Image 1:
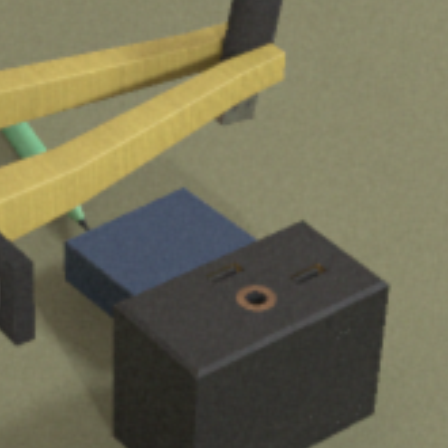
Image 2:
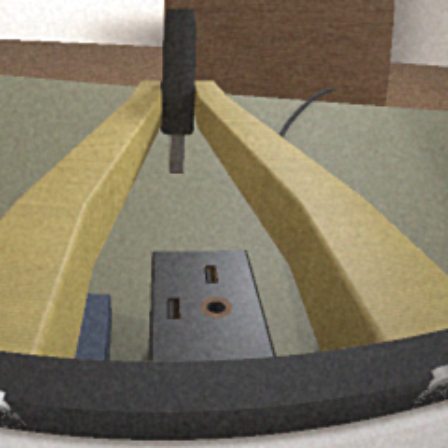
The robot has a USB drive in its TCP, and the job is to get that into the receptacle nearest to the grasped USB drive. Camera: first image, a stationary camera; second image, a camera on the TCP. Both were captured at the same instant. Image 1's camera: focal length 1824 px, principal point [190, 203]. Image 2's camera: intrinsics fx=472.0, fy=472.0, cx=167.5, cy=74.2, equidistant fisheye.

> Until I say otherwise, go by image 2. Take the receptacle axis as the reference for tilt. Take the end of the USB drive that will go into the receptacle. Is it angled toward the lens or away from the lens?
Toward the lens
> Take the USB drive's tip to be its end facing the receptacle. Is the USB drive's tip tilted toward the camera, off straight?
Yes.
